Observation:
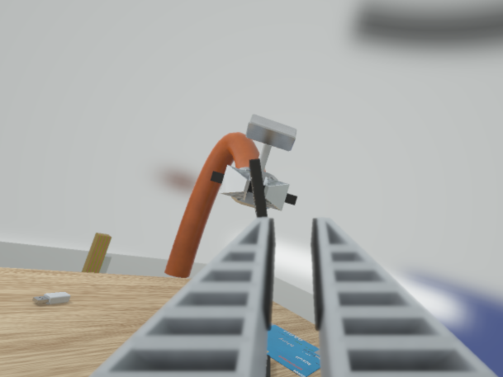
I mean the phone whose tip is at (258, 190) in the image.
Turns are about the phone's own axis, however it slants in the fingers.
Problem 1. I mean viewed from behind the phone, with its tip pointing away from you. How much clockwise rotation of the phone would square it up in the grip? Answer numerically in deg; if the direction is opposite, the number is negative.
-24.3

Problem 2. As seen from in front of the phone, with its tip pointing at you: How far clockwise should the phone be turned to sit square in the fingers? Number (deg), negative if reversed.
+24.3

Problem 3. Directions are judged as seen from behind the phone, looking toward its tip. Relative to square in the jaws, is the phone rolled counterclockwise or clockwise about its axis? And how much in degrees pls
24.3 degrees clockwise

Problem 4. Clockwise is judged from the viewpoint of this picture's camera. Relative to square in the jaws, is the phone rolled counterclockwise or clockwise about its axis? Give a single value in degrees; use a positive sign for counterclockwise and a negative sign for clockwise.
+24.3
